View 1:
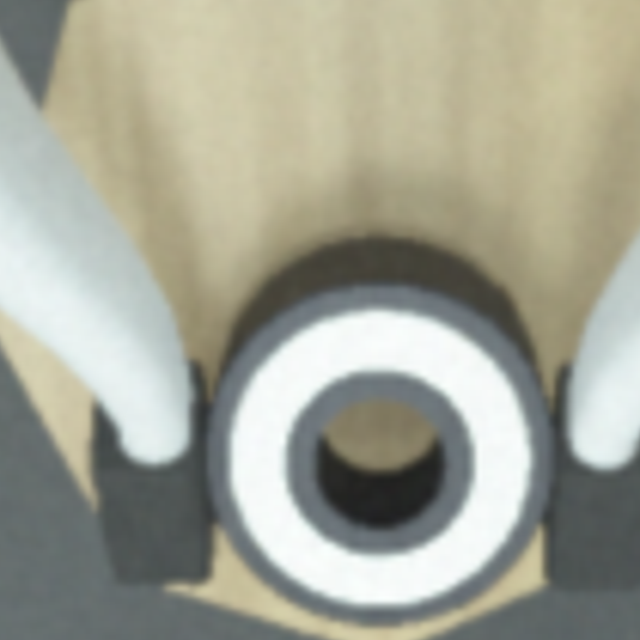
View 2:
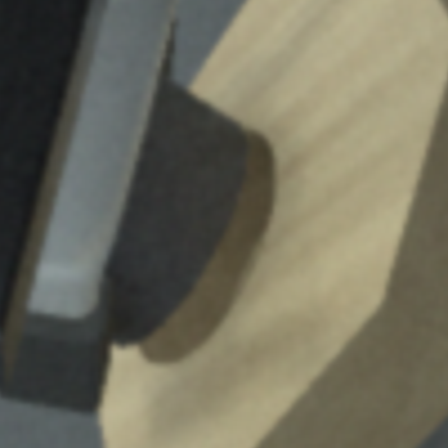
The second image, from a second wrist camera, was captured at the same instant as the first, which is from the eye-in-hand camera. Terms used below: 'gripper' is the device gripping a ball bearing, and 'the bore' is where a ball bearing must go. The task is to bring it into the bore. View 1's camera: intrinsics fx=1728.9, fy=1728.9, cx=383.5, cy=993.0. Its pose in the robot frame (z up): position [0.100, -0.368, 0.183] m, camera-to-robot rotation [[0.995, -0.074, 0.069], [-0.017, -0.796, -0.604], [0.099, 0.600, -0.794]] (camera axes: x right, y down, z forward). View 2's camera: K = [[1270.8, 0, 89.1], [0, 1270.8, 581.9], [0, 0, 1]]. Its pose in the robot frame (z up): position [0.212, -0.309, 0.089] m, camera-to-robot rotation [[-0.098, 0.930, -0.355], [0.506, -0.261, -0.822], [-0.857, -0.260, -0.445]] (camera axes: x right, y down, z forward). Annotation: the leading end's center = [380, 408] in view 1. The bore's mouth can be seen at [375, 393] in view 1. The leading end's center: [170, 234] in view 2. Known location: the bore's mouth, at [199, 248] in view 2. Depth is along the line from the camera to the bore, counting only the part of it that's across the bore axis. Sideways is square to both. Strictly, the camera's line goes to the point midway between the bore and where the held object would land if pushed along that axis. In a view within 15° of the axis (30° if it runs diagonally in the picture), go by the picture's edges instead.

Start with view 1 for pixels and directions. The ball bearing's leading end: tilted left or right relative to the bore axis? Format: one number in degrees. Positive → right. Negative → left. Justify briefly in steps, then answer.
Leading end at [380, 408]
10 mm back along its center line: [379, 445]
If it were straight, that would be at [391, 445]
The difference has a component of 10.8 px left
At about 11.22 px/mm, that's 10.8 / 11.22 = 1.0 mm
Its rear end leans asin(1.0 / 10) = 6° that way, so its leading end points right
So: 6

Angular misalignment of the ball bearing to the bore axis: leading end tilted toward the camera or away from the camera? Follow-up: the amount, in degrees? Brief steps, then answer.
If it were straight, the ball bearing would be seen about 19° from end-on
It's seen about 18° from end-on
Its rear end leans 19 - 18 = 1° toward the camera, so its leading end points away from the camera
So: away, 1 degree
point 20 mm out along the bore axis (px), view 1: [397, 468]
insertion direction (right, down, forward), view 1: [-0.10, -0.60, 0.79]
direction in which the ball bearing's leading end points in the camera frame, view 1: [0.00, -0.60, 0.80]
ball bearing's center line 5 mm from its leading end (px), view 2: [137, 215]
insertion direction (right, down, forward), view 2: [0.86, 0.26, 0.44]
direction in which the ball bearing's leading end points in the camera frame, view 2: [0.84, 0.35, 0.41]
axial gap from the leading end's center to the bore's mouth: 4.4 mm
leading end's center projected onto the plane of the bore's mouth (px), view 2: [199, 248]
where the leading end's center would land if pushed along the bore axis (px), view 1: [375, 393]

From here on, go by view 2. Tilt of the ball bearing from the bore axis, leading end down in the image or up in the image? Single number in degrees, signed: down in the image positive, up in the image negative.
4

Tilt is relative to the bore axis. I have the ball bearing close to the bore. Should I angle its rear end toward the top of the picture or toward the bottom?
Bottom
